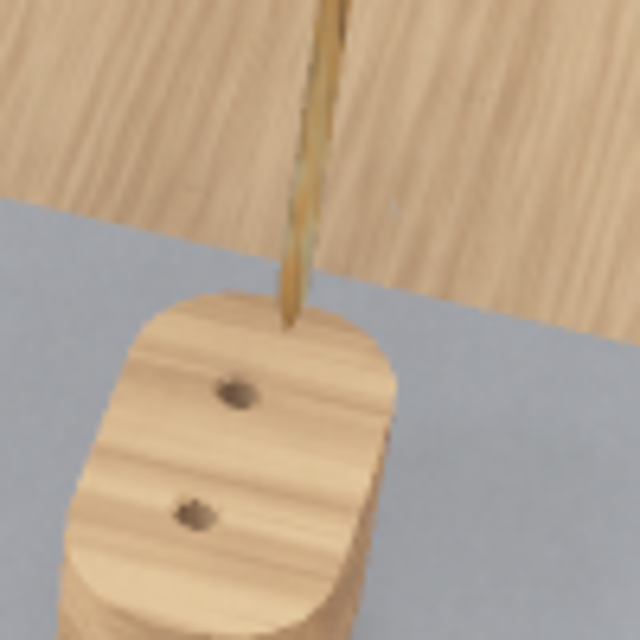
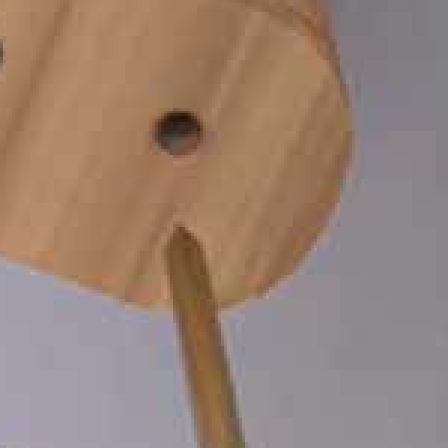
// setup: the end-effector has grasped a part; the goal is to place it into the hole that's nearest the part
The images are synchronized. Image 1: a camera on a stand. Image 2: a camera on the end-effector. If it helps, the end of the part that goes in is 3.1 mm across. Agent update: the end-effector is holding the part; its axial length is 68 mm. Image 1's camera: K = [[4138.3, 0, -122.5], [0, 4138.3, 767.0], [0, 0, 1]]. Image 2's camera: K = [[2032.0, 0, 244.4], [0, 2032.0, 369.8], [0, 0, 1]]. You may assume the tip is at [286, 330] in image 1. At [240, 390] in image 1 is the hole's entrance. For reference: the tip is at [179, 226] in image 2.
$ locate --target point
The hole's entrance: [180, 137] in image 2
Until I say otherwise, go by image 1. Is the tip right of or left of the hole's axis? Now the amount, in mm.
right, 3.7 mm
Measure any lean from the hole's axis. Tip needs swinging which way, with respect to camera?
Away from the camera.
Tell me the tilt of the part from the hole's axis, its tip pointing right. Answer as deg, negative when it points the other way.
0
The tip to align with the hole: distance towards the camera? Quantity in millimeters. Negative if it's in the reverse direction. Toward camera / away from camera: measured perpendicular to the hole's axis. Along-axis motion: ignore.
0.8
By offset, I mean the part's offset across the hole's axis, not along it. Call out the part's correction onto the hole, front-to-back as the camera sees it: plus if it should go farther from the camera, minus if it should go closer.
-0.8 mm
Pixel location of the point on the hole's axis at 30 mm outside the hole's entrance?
[269, 167]
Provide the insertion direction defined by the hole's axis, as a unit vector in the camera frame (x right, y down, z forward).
[-0.02, 0.62, 0.78]
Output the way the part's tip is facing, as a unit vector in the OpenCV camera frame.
[-0.04, 0.68, 0.74]
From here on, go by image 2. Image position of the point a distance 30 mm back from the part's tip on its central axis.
[219, 435]
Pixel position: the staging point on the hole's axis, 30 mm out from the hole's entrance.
[186, 313]
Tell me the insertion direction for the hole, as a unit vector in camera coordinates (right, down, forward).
[-0.04, -0.49, 0.87]
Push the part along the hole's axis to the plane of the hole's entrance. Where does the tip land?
[177, 182]
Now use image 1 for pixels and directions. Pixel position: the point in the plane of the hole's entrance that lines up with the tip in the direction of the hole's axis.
[278, 389]
